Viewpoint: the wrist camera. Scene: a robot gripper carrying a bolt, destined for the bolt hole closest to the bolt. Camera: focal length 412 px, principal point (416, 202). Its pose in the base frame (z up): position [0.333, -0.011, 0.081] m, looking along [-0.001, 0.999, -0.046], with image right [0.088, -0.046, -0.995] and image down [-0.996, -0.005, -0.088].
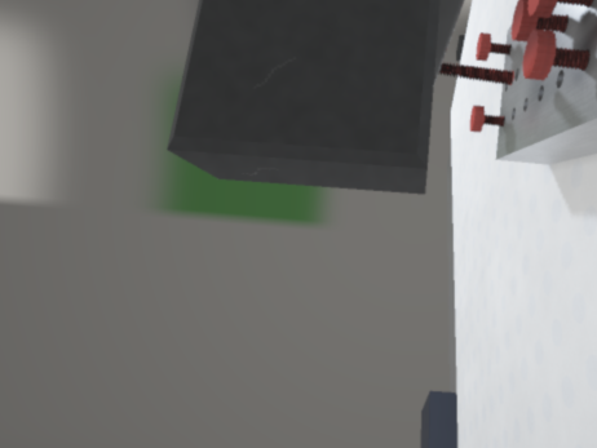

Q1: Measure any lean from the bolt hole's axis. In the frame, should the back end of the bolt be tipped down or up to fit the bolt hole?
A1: down
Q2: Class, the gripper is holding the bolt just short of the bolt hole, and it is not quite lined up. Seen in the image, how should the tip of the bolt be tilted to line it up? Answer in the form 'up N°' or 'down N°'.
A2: up 2°
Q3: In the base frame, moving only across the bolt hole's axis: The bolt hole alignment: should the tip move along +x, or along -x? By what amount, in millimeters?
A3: -x, 4 mm
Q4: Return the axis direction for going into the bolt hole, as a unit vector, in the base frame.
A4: [0.00, 0.00, -1.00]
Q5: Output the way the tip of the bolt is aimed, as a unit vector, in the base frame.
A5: [-0.04, -0.02, -1.00]
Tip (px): (512, 78)
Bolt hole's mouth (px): (540, 93)
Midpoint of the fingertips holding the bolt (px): (416, 70)
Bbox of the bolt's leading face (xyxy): [510, 70, 514, 85]
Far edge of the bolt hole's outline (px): (538, 93)
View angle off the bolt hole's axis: 73 degrees
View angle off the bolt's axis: 78 degrees
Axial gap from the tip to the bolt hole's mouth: 10 mm
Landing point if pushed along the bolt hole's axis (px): (543, 81)
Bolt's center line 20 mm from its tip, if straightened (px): (452, 72)
